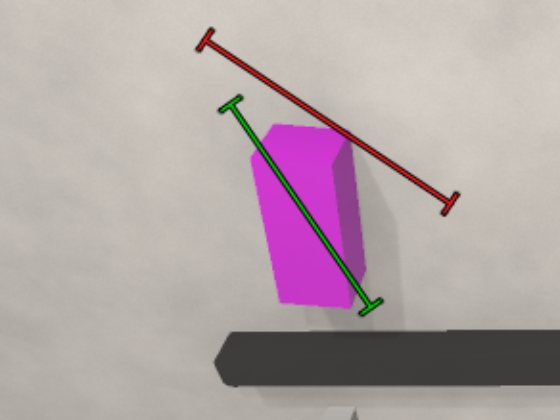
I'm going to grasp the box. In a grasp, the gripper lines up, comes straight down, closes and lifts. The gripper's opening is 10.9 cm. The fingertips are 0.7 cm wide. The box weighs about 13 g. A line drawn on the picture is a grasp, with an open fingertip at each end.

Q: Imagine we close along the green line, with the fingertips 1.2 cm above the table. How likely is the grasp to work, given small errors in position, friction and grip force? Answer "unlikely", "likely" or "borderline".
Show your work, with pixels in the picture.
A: Open fingertips: [230, 104] and [370, 307]
Way in: clear.
The fingers overlap it by 1.3 cm from their tips.
Width at the pads: 7.9 cm
Once gripped, the pads press on it head-on.
Weight: about 13 g
Center of mass: [313, 219], 0.3 cm horizontally from the middle of where it's gripped
The pads can hold that.
Answer: likely
